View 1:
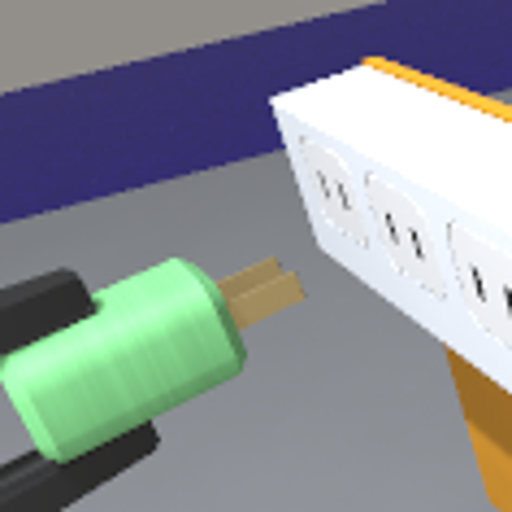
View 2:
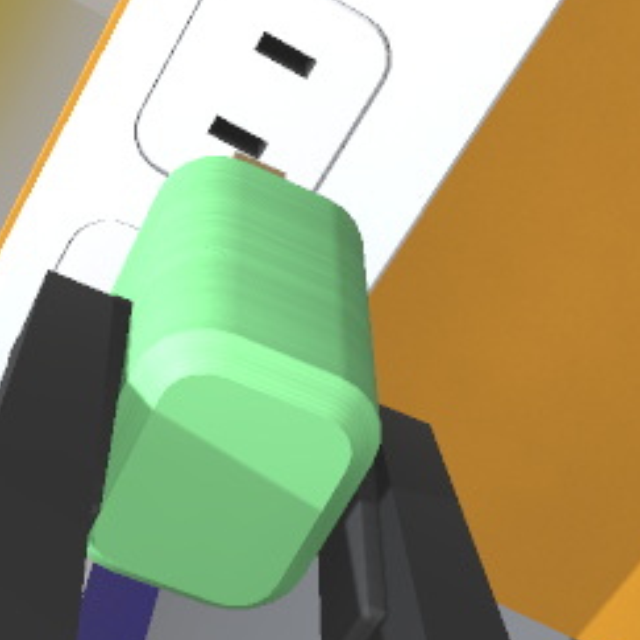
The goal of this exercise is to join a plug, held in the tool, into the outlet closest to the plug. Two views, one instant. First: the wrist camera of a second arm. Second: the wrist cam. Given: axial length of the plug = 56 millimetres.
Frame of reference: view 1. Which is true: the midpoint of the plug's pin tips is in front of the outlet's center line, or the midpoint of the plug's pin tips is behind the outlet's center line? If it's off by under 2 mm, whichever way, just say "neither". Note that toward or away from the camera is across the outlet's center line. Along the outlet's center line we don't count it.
Behind
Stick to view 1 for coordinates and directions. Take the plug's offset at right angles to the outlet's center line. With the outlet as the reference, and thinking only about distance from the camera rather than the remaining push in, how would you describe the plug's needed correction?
Closer to the camera
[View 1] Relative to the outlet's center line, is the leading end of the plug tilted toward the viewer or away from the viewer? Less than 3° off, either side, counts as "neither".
neither
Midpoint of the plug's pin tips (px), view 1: (290, 276)
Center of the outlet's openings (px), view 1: (404, 235)
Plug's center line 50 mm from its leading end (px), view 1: (49, 390)
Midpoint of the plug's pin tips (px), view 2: (235, 211)
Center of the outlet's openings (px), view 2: (261, 97)
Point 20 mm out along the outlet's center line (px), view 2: (256, 158)
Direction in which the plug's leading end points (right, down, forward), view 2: [-0.03, -0.55, 0.83]
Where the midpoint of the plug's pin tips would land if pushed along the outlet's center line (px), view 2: (243, 129)
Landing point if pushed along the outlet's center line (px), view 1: (394, 230)
